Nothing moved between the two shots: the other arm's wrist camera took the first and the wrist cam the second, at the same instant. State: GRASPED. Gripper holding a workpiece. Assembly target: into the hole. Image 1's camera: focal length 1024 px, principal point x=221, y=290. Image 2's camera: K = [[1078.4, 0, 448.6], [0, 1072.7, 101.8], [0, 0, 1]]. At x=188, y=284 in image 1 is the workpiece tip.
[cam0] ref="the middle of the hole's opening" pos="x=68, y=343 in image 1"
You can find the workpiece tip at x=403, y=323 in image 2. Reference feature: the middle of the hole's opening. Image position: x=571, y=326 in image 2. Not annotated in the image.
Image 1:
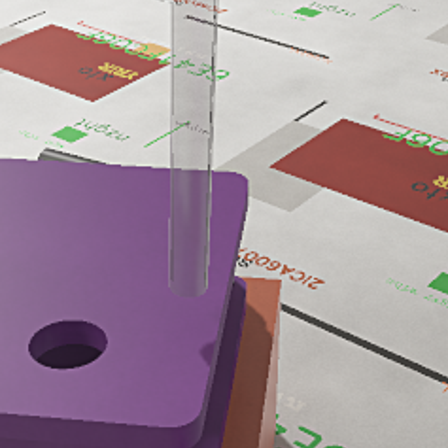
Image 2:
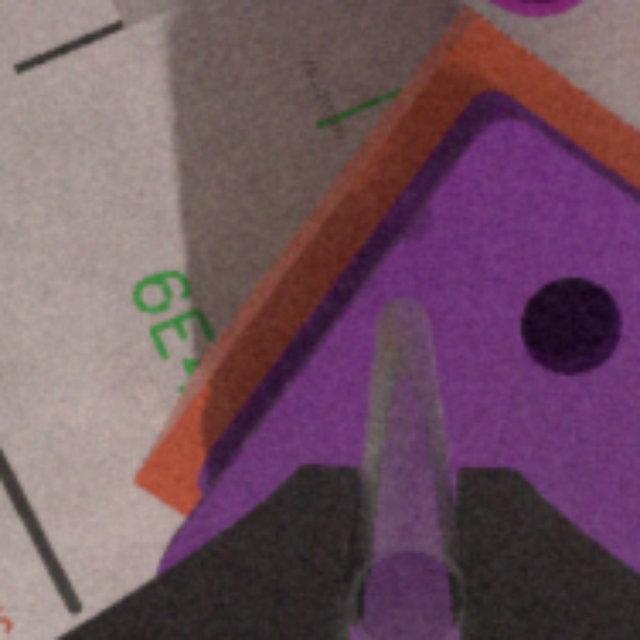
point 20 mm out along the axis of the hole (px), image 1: x=57, y=255
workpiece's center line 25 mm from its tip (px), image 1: x=190, y=178
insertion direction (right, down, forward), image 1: [0.00, 0.81, 0.58]
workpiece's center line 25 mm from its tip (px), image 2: x=404, y=370
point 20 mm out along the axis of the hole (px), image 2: x=592, y=379
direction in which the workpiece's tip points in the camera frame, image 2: [-0.05, -0.01, 1.00]
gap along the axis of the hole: 7.1 mm
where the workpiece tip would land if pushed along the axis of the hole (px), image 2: x=404, y=307
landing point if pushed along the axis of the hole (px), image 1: x=189, y=314
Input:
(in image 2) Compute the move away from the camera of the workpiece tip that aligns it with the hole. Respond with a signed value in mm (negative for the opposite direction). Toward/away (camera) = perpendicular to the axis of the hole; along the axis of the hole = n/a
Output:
7.3
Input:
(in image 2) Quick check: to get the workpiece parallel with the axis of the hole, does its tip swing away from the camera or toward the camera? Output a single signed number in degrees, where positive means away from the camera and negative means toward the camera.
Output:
-7
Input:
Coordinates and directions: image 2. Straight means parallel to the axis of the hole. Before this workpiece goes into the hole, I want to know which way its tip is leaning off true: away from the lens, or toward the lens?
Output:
Away from the lens
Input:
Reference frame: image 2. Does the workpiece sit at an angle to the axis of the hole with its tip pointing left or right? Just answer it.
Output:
left
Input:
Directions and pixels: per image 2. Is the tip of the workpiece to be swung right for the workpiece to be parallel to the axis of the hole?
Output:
yes
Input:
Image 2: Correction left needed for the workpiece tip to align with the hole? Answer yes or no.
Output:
no
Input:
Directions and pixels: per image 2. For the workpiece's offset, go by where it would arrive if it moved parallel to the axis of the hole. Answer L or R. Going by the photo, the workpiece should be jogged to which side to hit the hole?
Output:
R
